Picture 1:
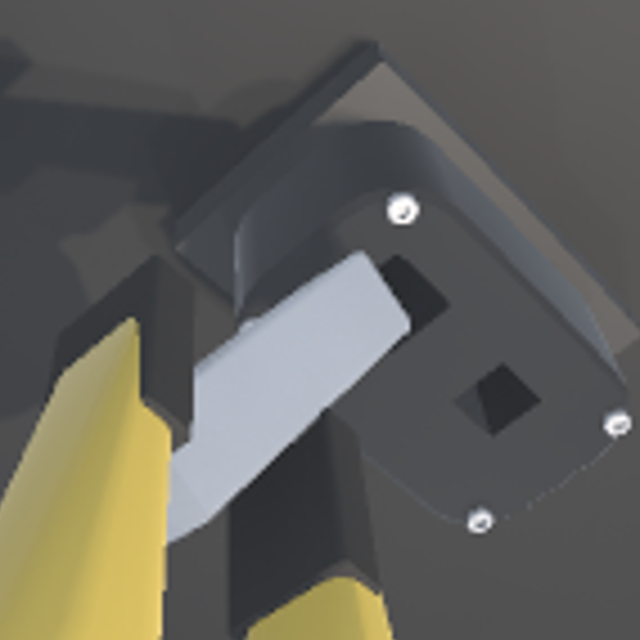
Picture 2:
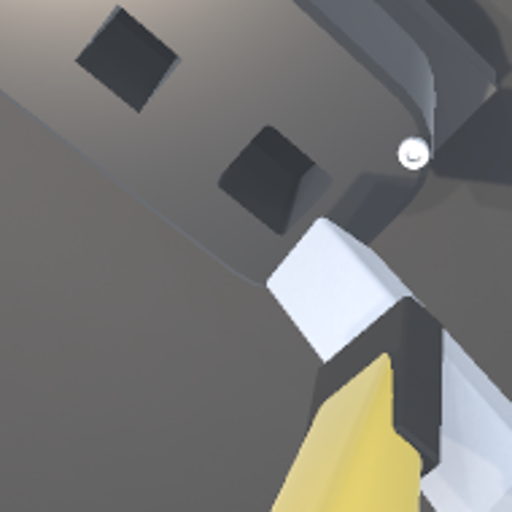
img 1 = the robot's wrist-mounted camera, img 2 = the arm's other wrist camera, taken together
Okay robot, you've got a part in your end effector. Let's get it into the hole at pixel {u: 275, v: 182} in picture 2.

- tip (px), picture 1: x=353, y=309
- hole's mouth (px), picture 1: x=393, y=304
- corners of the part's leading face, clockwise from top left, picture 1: x=294, y=291, x=361, y=248, x=414, y=327, x=346, y=366
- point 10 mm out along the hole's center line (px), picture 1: x=402, y=341
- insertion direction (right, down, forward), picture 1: [0.00, -0.59, 0.81]
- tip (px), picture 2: x=322, y=269
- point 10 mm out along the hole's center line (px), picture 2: x=265, y=210
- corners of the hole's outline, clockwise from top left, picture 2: x=267, y=122, x=336, y=181, x=282, y=238, x=213, y=183
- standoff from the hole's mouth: 13.4 mm
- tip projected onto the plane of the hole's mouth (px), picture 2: x=331, y=228
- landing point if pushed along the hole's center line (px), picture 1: x=344, y=261
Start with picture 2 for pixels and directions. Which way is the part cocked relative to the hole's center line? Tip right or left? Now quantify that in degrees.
left, 31 degrees
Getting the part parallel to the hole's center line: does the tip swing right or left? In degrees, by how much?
right, 31 degrees
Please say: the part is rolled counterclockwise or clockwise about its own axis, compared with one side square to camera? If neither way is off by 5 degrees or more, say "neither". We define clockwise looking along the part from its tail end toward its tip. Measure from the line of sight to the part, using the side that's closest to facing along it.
counterclockwise
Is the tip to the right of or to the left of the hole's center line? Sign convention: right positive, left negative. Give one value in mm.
9.8
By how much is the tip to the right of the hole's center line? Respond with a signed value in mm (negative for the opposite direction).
9.8
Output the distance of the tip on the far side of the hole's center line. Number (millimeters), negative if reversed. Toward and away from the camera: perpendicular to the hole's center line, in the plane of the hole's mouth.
4.6
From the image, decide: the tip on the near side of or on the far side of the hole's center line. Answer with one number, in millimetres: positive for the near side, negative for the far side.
-4.6
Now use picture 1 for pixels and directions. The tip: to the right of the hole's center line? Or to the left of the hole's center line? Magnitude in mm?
left, 5.7 mm
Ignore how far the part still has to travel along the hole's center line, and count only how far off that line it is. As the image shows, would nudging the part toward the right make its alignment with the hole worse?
No
